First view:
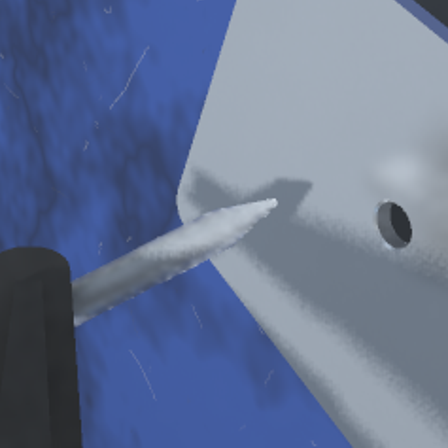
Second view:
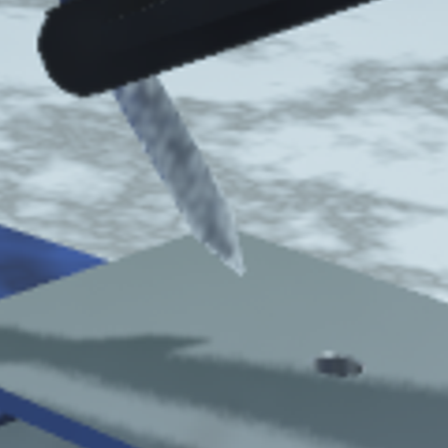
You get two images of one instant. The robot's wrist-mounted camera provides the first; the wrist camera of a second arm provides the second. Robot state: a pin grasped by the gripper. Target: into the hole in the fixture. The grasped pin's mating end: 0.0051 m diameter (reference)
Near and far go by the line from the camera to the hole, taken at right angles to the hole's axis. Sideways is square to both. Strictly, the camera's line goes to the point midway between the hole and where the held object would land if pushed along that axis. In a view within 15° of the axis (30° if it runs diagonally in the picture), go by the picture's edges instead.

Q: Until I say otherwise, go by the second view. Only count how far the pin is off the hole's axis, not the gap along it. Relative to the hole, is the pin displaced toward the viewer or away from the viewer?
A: Away from the viewer
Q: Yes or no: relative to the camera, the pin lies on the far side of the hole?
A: Yes
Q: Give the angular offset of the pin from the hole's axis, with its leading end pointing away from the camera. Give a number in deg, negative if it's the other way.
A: 21
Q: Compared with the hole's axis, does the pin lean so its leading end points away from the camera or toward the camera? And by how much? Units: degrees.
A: Away, 21°
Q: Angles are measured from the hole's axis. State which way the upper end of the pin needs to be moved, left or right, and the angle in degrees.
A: Right, 26 degrees
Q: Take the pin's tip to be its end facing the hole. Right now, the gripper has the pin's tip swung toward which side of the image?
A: Right
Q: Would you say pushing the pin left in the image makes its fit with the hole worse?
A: Yes
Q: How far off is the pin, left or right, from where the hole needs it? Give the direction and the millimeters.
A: 11.1 mm left
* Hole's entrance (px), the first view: (392, 225)
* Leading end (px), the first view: (276, 201)
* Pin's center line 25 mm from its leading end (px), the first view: (95, 292)
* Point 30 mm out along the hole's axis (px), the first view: (188, 293)
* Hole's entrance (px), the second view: (336, 364)
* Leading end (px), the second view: (241, 272)
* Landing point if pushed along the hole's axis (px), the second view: (236, 342)
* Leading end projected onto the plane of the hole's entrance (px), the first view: (325, 186)
